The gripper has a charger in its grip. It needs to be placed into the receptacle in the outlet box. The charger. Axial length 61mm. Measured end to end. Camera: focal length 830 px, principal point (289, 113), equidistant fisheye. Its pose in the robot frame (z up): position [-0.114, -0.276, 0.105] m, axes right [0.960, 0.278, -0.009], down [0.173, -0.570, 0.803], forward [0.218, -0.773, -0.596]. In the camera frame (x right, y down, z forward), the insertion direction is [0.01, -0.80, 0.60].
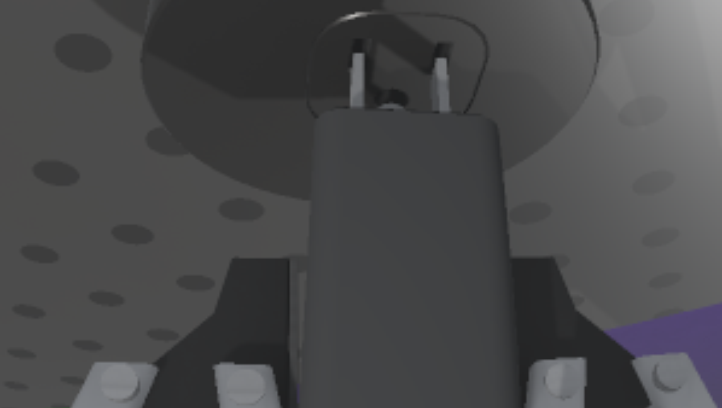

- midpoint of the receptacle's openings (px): (395, 78)

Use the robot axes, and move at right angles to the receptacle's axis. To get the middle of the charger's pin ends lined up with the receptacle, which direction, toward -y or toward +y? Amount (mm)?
+y, 1.8 mm
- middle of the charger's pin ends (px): (394, 87)

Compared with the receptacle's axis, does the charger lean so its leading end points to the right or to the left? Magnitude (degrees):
right, 3 degrees
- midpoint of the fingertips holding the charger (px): (392, 278)
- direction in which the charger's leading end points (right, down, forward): [0.06, -0.80, 0.60]
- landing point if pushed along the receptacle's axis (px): (394, 85)
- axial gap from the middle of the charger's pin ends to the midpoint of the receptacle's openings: 0.5 mm
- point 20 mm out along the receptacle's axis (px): (404, 185)

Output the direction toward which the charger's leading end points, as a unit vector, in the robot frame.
[0.05, 0.01, -1.00]

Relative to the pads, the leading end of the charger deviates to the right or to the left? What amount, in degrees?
right, 3 degrees

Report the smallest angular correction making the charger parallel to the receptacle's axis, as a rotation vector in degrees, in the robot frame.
[0, 3, 0]
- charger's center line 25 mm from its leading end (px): (396, 224)
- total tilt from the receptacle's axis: 3 degrees
